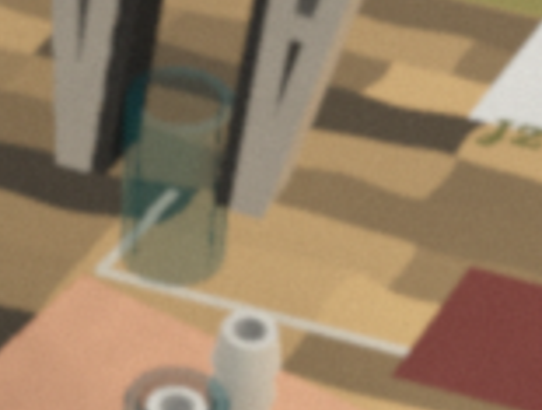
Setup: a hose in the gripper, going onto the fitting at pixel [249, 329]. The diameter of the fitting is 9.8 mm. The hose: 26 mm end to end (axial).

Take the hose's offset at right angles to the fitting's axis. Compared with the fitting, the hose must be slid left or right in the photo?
Right

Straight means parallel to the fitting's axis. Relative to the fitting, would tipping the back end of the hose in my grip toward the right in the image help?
Yes

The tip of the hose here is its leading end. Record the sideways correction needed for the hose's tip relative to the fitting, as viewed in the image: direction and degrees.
Left, 2°
